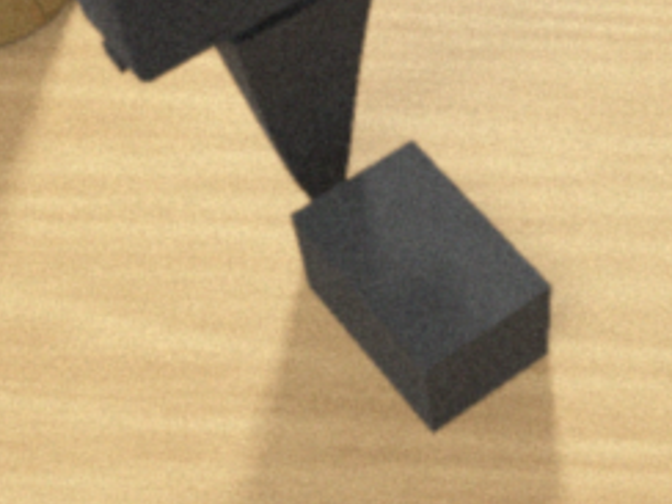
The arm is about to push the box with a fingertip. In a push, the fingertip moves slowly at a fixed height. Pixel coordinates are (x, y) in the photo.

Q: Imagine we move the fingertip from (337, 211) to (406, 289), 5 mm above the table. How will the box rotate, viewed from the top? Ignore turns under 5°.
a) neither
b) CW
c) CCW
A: a
